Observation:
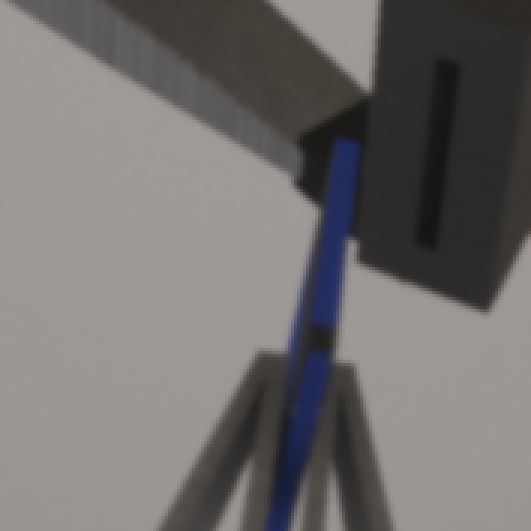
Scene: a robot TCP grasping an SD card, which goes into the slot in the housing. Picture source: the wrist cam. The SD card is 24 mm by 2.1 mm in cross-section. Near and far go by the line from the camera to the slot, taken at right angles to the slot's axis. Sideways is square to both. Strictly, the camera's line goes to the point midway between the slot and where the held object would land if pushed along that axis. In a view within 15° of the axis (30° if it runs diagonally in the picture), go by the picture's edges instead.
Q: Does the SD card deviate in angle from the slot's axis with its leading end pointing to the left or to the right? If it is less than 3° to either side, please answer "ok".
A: Left
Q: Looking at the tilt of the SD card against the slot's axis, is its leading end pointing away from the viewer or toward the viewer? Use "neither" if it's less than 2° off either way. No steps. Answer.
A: Away
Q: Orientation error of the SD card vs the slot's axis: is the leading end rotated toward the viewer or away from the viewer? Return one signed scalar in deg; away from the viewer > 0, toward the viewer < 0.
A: 20
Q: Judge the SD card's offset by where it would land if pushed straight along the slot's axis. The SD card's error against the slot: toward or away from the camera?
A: Away
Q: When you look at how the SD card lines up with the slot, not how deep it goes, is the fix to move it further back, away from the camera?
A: No
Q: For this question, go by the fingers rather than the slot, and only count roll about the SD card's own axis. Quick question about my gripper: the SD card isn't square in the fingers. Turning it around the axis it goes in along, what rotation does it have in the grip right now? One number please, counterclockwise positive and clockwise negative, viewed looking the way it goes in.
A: -5°
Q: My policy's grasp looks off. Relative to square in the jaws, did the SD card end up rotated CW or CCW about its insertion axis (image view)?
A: CW
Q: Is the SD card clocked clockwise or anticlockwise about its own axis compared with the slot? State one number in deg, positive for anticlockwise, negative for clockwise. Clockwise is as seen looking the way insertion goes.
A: -5
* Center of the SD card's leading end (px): (321, 250)
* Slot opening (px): (435, 158)
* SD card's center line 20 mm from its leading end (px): (303, 383)
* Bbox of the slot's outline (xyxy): [413, 56, 460, 252]
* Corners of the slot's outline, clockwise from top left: (435, 56), (460, 64), (436, 252), (413, 244)
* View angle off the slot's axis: 45°
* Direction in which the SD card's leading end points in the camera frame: [0.09, -0.35, 0.93]
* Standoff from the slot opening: 11.8 mm
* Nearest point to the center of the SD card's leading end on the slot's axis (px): (387, 237)
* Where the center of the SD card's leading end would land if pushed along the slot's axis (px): (372, 173)
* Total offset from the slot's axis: 8.0 mm
